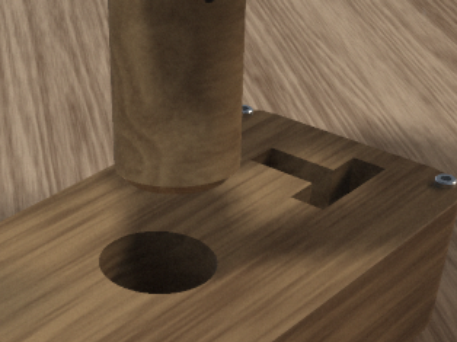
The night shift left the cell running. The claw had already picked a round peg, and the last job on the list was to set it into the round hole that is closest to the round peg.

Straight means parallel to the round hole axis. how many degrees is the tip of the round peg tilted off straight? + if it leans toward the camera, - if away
+6°

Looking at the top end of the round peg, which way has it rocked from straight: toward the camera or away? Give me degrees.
Away from the camera, 6°

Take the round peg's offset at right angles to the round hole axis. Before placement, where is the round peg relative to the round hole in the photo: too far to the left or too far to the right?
It's too far to the right.

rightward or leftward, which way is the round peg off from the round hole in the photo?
rightward

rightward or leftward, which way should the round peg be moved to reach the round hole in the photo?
leftward

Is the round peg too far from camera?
No

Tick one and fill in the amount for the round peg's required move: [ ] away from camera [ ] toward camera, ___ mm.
Away from camera, 3.3 mm

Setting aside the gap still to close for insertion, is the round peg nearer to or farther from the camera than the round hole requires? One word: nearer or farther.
nearer

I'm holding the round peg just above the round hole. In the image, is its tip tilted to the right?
Yes

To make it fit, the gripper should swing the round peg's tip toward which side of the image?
Left

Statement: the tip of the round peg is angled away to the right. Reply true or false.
true
